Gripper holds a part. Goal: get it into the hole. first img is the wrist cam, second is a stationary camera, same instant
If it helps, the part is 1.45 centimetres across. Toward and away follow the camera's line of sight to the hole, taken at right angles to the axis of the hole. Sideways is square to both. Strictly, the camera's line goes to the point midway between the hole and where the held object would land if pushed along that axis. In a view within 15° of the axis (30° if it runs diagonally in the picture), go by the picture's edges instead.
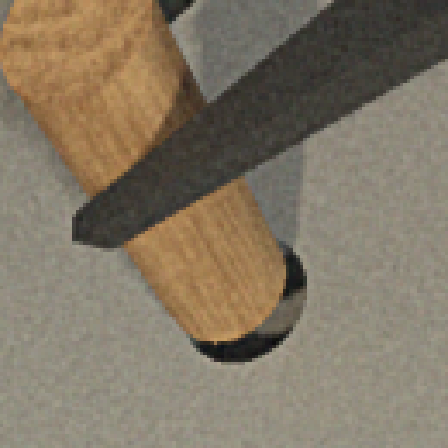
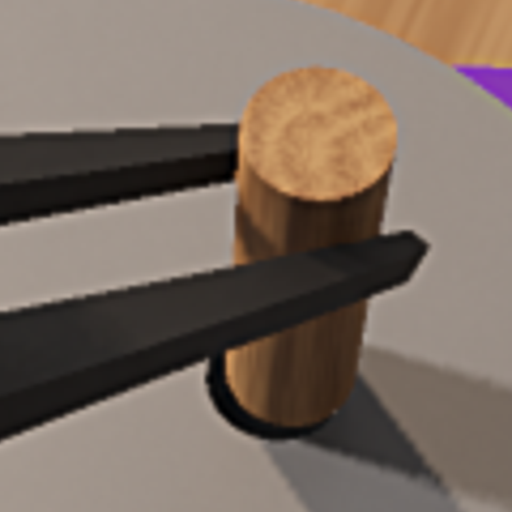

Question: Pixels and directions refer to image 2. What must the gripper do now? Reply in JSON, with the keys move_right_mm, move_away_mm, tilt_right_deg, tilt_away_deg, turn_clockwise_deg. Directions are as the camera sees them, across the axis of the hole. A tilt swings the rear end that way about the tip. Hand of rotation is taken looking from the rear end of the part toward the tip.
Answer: {"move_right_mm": -1.6, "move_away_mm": -0.2, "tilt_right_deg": 1, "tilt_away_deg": 5, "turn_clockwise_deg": 0}
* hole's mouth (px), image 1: (243, 299)
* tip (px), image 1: (225, 283)
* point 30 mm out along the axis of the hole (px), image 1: (145, 184)
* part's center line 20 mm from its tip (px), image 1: (174, 196)
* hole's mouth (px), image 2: (275, 380)
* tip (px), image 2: (291, 367)
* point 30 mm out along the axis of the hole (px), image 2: (297, 230)
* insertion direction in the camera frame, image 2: [-0.01, 0.54, 0.84]
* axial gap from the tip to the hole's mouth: 3 mm
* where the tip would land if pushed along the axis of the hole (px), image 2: (289, 381)
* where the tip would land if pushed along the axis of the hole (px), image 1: (234, 293)
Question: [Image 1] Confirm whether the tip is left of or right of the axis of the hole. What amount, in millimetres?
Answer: 0 mm
